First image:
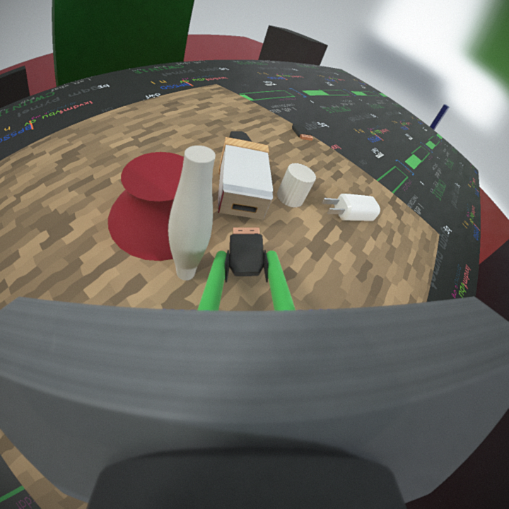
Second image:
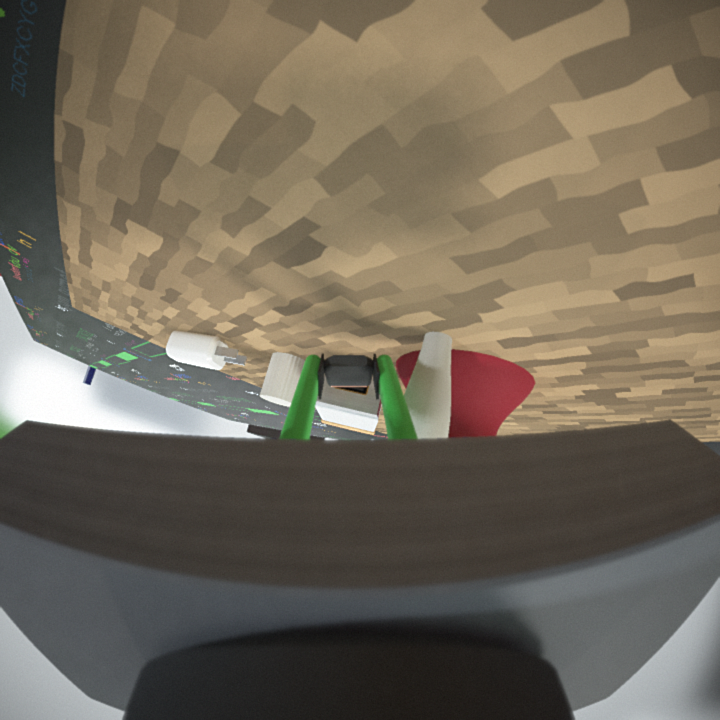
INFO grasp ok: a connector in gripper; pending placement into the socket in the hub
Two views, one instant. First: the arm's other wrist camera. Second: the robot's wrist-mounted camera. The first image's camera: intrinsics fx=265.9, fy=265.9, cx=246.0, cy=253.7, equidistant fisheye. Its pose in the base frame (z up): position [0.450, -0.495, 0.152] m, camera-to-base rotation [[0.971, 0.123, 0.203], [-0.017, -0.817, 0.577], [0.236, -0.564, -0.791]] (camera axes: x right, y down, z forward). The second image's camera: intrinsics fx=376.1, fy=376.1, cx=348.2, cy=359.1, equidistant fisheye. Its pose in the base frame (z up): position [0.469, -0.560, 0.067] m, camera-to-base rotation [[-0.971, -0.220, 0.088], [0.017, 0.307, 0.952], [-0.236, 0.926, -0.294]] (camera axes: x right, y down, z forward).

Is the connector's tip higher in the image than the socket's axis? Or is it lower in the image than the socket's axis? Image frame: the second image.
Lower
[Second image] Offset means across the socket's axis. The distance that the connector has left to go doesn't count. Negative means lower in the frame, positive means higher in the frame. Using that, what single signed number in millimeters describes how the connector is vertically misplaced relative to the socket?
-4 mm
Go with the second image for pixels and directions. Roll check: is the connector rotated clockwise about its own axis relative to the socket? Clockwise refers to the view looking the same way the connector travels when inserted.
No
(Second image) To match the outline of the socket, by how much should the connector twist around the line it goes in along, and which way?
Clockwise, 14°.
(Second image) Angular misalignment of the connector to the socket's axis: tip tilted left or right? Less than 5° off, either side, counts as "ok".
ok
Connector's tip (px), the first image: [246, 229]
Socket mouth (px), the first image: [244, 208]
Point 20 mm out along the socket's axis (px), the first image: [244, 229]
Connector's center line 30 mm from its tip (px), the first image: [246, 268]
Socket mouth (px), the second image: [351, 386]
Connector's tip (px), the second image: [349, 382]
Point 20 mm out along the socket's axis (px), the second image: [350, 376]
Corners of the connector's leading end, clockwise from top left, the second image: [331, 378], [366, 378], [367, 387], [331, 387]
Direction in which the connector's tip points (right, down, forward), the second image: [0.01, 0.32, 0.95]
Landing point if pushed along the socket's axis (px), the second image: [349, 393]
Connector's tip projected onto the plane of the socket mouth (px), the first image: [245, 204]
